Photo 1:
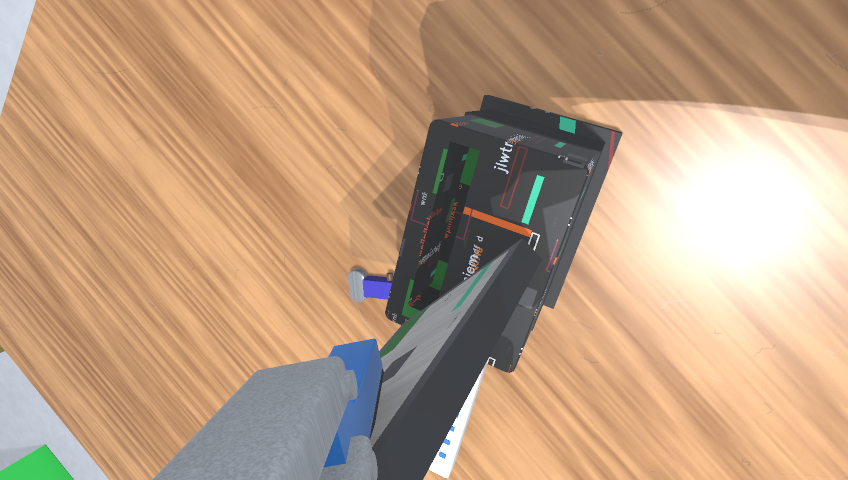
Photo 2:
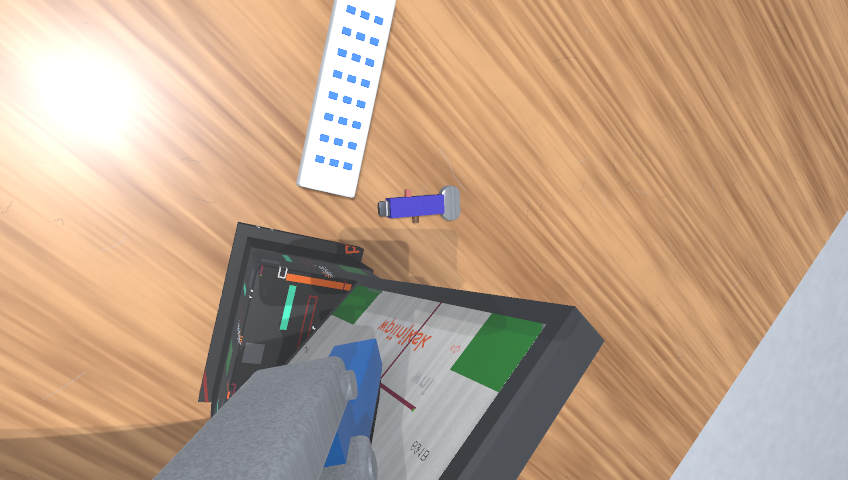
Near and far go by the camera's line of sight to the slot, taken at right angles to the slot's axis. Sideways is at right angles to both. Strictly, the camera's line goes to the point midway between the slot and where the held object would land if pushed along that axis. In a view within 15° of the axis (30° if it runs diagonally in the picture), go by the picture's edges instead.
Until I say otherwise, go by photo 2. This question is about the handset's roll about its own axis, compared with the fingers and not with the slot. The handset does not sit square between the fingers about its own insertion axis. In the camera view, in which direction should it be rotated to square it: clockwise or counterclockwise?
Clockwise
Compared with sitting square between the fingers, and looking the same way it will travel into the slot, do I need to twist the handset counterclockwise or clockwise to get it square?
clockwise
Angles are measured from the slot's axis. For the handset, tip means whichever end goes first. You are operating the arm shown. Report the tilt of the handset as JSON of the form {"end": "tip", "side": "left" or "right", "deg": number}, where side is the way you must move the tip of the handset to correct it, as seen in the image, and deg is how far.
{"end": "tip", "side": "right", "deg": 6}
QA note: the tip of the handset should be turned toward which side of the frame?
Right
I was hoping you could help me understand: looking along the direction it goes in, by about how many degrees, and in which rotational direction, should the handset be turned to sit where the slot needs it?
32° counterclockwise
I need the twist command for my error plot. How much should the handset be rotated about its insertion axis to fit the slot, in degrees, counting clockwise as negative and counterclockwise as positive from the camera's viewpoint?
32°
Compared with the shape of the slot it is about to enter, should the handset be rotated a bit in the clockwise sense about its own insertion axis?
No
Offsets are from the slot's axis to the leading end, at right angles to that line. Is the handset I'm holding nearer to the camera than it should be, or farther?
It's nearer than it should be.
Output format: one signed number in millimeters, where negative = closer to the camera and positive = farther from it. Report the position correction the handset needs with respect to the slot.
24.3
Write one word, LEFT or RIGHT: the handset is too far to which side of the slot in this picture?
LEFT
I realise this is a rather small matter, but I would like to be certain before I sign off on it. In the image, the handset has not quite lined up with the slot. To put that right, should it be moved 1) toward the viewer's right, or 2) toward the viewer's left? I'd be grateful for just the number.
1
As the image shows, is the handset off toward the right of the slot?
No
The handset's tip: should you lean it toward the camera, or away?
toward
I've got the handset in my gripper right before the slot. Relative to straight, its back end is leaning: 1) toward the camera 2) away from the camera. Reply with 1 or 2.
1
